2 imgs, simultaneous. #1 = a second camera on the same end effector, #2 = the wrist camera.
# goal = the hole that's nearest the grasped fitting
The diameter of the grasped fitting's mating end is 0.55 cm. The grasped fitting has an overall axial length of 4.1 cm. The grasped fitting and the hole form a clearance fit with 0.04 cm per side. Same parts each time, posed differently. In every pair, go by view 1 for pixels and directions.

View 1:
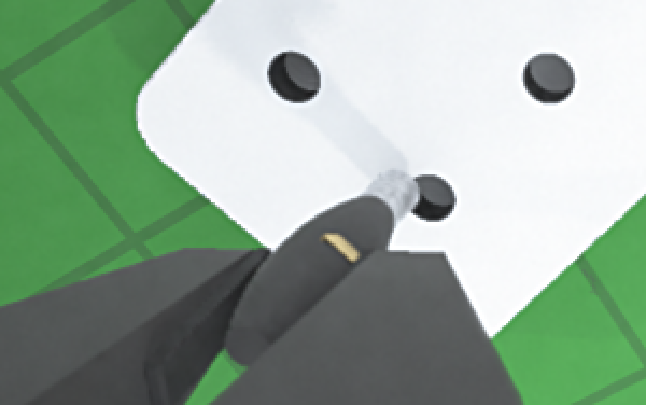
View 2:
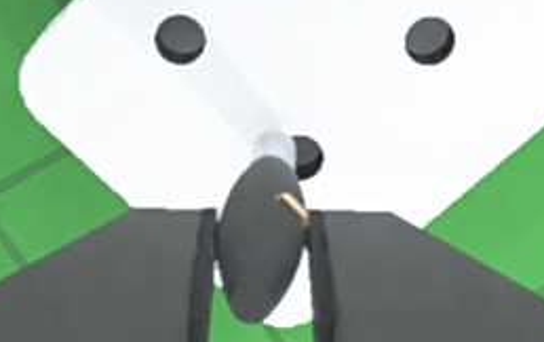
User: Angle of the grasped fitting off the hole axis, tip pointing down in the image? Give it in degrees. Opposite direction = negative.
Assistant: 0

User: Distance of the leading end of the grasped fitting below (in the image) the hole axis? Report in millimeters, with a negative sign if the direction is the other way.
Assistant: -1.8

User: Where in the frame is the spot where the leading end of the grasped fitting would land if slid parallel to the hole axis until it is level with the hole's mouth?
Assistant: (402, 183)

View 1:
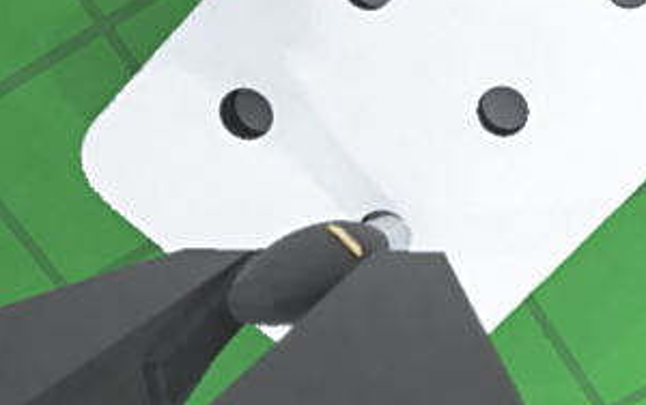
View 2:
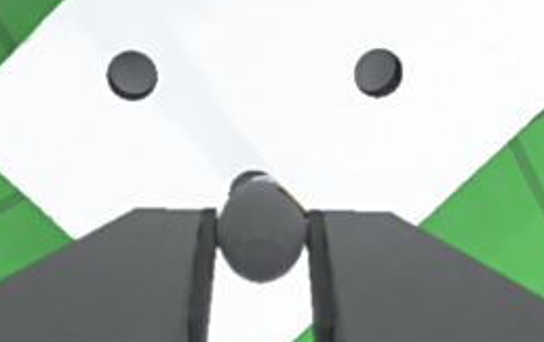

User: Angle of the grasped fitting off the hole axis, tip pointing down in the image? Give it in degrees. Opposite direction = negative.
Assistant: 8

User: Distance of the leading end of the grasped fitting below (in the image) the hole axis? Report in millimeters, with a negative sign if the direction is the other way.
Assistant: 0.0

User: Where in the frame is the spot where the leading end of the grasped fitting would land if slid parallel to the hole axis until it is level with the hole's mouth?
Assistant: (392, 234)

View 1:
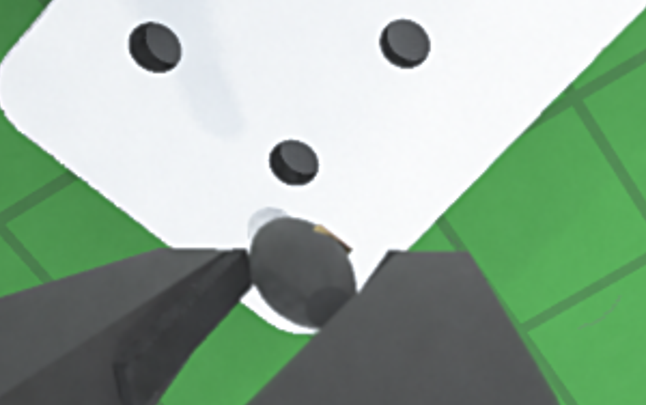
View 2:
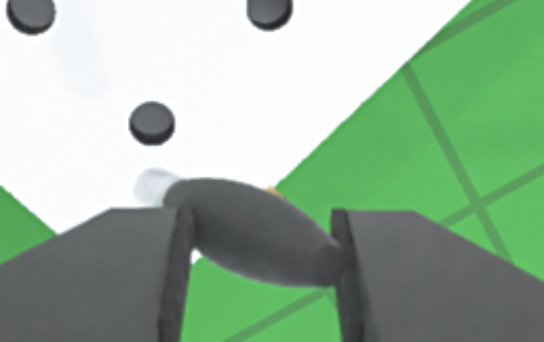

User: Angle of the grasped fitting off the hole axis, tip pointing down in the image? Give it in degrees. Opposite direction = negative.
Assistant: 8

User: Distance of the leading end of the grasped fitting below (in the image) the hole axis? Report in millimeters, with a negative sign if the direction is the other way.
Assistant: 4.4

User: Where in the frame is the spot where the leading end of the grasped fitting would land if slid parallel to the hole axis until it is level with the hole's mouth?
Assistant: (297, 195)
